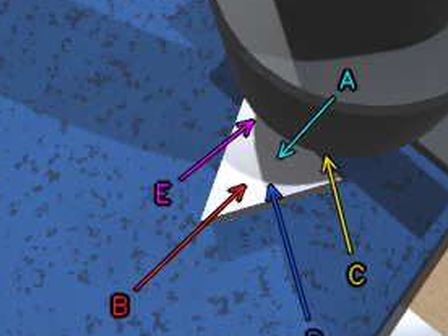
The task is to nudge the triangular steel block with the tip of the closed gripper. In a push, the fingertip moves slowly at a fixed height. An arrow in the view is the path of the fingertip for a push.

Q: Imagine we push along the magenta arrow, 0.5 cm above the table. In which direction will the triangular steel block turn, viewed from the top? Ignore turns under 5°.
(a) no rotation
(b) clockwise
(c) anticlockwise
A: b

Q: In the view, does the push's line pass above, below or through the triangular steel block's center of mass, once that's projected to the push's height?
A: Above it

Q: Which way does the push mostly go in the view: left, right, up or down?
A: right

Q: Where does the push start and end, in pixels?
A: From (180, 179) to (251, 121)
